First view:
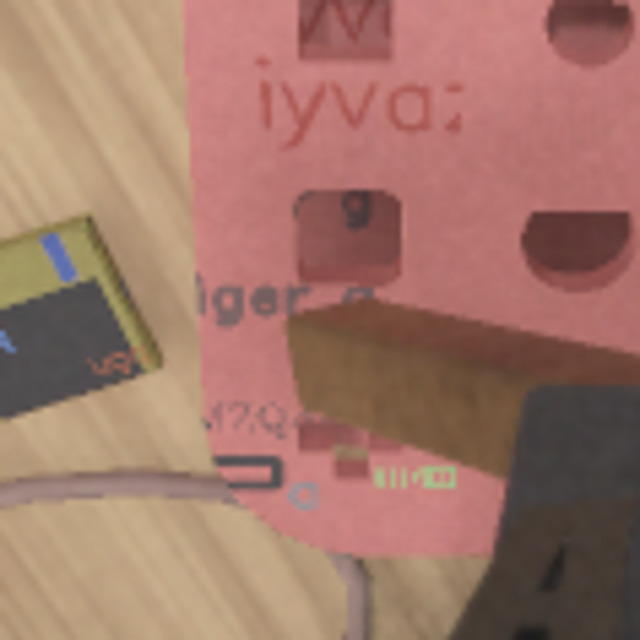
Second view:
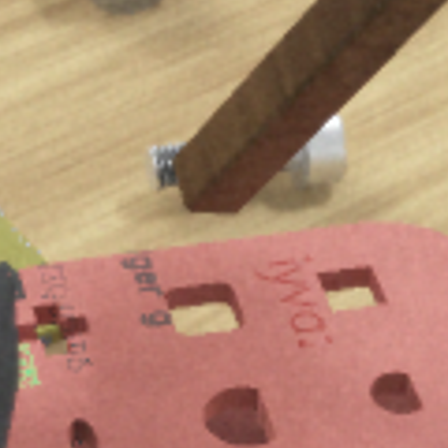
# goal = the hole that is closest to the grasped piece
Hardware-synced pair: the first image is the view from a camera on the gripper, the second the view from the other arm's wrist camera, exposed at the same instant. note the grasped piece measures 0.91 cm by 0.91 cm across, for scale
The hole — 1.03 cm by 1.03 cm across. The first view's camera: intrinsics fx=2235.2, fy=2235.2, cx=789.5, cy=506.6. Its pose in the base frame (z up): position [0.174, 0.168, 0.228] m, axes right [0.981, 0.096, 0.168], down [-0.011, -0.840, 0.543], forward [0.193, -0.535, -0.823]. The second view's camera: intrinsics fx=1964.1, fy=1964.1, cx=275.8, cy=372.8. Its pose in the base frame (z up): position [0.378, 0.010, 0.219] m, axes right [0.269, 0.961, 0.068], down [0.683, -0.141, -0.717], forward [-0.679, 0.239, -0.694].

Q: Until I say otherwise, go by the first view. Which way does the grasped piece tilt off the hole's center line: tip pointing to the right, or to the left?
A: Left
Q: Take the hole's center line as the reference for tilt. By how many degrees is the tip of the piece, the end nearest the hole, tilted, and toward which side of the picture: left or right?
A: 20° to the left
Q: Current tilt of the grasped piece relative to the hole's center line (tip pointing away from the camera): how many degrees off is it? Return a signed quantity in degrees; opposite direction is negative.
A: 23
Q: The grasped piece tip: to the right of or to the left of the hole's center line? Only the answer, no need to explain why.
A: Left
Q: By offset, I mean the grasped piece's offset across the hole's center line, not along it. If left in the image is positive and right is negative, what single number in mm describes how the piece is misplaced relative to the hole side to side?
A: +0.9 mm
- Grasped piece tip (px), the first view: [339, 354]
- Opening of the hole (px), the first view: [348, 238]
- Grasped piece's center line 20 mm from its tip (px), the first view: [425, 378]
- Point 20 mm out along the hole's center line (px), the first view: [350, 337]
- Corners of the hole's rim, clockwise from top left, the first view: [293, 189], [402, 191], [402, 286], [295, 285]
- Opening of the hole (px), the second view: [204, 308]
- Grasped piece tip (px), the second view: [206, 185]
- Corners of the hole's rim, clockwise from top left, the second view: [162, 289], [230, 280], [248, 327], [178, 336]
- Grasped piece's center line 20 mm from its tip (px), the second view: [279, 107]
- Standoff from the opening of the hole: 2.22 cm
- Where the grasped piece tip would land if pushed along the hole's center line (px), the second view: [199, 304]
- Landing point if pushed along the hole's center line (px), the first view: [339, 243]
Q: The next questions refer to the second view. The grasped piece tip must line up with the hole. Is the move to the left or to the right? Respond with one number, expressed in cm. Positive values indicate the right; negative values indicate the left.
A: 0.08
